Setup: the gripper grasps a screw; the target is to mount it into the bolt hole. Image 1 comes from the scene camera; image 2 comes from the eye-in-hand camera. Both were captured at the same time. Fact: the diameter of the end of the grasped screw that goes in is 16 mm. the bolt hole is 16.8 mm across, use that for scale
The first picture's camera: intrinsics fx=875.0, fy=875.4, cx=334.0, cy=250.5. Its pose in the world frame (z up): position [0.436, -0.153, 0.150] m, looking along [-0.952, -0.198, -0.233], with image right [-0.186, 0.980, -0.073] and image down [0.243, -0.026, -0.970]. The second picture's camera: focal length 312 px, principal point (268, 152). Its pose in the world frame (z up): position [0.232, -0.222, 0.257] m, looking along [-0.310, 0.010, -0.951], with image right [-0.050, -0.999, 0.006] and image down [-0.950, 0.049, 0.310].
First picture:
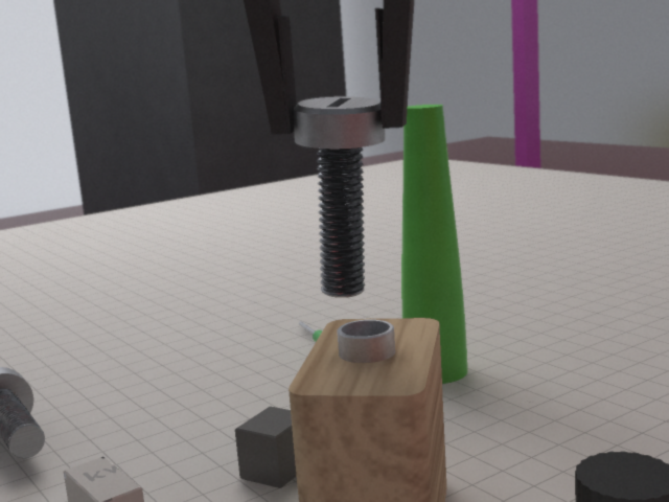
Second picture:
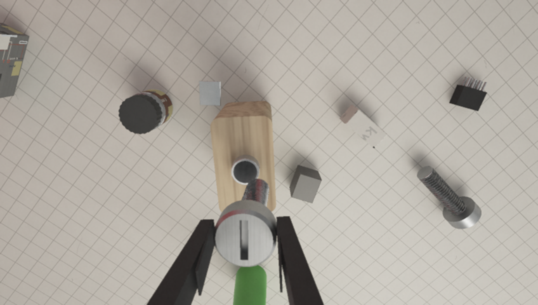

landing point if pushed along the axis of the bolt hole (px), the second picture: (258, 182)
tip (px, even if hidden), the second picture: (257, 189)
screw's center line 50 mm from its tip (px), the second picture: (248, 224)
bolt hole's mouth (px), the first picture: (365, 328)
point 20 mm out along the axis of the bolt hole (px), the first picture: (361, 272)
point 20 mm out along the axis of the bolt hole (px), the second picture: (243, 183)
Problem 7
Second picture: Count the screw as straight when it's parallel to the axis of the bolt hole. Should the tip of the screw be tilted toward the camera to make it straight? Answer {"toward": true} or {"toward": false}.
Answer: {"toward": true}
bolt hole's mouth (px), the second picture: (245, 172)
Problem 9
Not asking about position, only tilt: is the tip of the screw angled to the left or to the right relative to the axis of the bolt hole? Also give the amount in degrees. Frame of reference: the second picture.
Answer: right, 4°
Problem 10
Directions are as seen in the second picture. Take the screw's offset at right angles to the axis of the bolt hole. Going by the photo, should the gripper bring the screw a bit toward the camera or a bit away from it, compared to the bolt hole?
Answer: A bit toward the camera, 6.5 mm.
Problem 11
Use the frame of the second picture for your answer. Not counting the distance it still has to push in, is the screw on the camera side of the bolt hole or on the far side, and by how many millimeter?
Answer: On the far side, 6.5 mm.
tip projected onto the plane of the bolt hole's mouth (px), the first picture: (345, 320)
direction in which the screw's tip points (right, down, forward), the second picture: [0.06, -0.25, 0.97]
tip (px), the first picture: (342, 290)
